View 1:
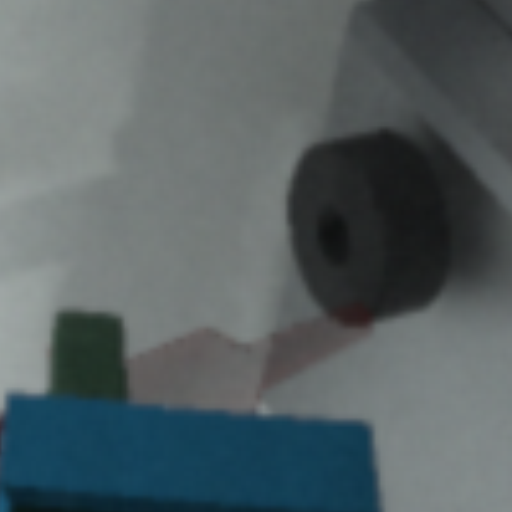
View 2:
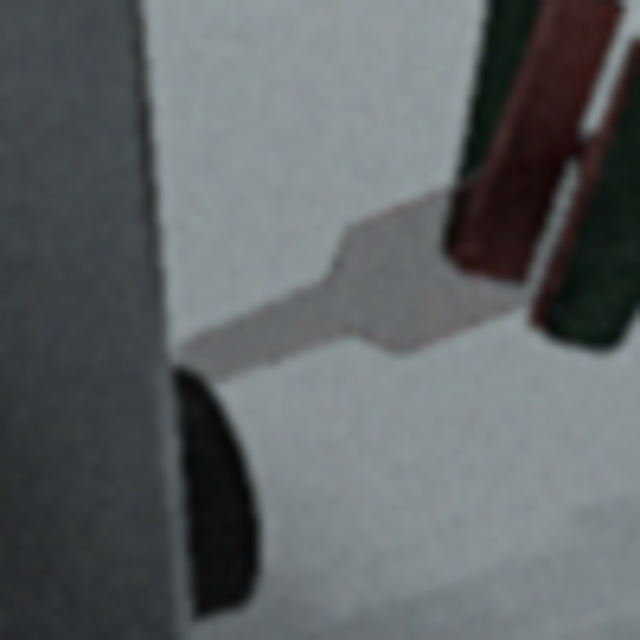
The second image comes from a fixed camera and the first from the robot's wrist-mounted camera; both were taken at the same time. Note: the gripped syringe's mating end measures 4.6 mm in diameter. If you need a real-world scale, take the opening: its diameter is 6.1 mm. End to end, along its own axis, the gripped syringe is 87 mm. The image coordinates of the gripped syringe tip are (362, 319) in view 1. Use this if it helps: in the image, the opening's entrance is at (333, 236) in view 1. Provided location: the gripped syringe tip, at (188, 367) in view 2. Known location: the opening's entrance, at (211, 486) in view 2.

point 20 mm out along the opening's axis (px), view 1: (147, 279)
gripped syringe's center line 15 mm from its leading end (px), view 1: (230, 377)
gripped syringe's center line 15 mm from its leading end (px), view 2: (368, 294)
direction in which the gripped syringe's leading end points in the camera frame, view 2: [-0.89, 0.35, -0.28]
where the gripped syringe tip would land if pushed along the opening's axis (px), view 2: (183, 368)
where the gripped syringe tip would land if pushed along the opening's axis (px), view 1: (366, 318)
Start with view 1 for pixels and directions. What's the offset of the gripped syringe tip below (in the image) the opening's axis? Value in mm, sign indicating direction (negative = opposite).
8.3
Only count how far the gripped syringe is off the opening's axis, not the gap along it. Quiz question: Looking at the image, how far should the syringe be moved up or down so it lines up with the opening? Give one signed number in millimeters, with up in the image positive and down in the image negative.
+8.3 mm
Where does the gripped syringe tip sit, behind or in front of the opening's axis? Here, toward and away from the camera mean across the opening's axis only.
in front
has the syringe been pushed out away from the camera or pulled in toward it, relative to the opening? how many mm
pulled in toward the camera, 2.5 mm
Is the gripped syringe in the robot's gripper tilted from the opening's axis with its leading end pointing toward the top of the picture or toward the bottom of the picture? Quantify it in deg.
8° up
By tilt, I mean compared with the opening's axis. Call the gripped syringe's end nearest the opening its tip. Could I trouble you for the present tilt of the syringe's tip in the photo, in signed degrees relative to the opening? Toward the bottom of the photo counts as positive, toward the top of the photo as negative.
-8°
